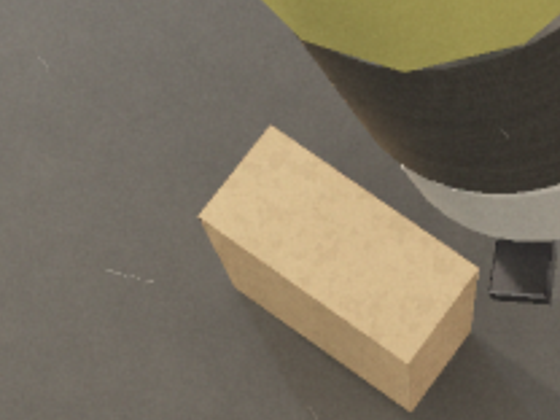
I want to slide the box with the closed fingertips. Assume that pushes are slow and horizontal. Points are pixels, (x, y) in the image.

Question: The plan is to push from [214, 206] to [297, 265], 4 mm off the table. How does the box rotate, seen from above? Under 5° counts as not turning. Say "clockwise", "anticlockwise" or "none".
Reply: none
